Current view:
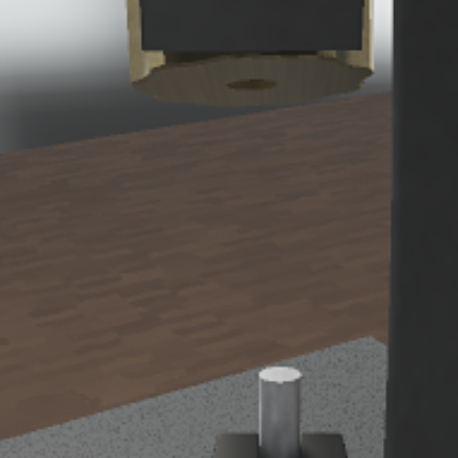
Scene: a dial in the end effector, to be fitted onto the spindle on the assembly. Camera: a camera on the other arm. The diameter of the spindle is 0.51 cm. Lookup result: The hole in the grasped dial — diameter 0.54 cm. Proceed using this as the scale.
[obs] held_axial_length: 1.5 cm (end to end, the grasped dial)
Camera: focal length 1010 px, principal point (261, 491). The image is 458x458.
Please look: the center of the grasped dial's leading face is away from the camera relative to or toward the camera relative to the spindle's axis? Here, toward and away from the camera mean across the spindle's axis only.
toward
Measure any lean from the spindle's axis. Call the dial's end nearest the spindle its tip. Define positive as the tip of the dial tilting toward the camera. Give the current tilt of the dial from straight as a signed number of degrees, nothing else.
17
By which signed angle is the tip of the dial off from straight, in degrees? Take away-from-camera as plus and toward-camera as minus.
-17°
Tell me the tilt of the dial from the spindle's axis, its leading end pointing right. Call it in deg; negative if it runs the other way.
2
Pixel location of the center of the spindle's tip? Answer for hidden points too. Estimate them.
(279, 374)
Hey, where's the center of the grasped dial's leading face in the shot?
(252, 85)
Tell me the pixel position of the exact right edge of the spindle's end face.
(300, 374)
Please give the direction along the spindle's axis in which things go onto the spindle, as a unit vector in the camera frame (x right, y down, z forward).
[0.01, 0.89, 0.46]
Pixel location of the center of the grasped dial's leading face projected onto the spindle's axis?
(280, 82)
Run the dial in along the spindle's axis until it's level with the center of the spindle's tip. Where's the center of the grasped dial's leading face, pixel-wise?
(255, 380)
